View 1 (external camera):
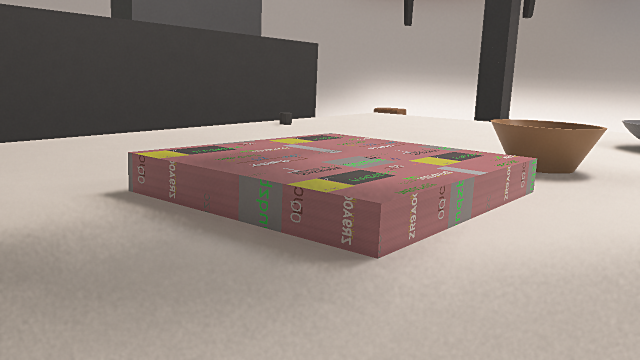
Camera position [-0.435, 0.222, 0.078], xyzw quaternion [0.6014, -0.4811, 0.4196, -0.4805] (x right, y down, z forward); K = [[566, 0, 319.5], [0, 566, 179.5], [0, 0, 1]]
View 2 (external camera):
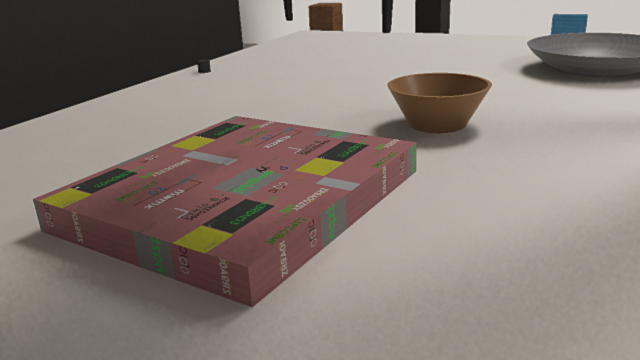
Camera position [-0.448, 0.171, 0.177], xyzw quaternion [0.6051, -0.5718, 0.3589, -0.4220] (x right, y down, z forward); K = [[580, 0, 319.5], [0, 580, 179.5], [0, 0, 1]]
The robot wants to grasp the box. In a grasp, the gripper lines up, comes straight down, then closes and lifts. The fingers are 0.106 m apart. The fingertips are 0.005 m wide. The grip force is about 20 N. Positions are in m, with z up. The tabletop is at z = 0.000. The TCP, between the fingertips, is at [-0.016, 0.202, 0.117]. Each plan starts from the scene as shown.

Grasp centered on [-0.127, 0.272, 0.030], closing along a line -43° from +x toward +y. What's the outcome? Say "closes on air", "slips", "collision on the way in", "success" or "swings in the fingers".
closes on air

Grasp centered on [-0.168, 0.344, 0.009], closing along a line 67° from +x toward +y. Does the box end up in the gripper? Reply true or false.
false

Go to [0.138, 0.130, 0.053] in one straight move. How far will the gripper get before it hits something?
All the way

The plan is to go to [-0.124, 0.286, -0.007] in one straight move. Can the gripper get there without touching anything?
No.

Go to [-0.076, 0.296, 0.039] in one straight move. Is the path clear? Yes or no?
Yes

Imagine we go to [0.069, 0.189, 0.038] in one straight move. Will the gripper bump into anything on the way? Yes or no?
No
